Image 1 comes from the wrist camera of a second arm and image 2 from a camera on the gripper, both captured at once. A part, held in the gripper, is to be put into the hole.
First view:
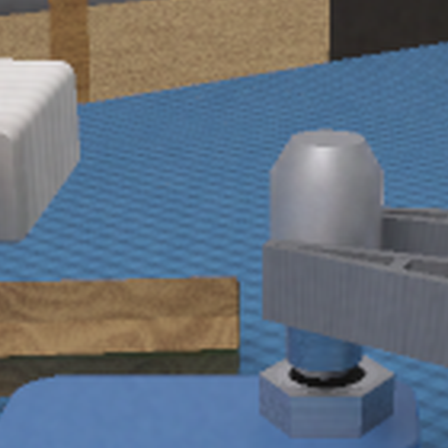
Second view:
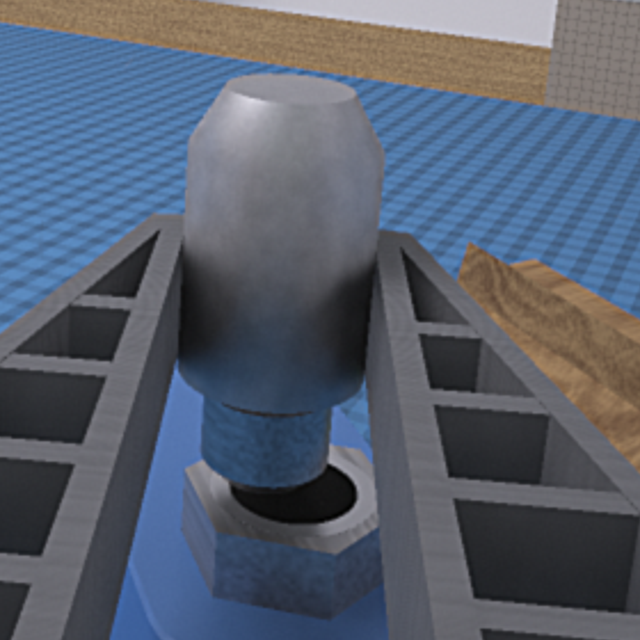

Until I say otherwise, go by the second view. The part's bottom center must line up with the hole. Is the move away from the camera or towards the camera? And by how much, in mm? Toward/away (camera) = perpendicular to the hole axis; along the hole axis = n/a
1 mm away
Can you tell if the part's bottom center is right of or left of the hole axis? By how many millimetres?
4 mm left
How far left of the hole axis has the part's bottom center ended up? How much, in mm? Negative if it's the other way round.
+4
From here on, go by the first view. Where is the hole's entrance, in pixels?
(327, 373)
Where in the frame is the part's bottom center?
(324, 368)
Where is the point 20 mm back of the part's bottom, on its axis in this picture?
(325, 276)
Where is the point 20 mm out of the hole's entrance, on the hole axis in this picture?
(328, 283)
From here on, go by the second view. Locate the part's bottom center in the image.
(263, 469)
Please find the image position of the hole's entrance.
(293, 488)
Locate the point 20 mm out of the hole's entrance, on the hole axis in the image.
(305, 343)
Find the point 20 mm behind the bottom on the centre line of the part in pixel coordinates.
(273, 322)
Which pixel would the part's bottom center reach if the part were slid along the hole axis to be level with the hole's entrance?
(261, 489)
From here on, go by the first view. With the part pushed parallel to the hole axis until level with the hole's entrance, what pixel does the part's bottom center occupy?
(324, 381)
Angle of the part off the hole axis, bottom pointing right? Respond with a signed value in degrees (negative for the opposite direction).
0
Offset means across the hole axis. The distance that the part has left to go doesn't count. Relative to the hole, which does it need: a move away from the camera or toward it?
away
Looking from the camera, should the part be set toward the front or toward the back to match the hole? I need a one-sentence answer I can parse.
It should be set toward the back.
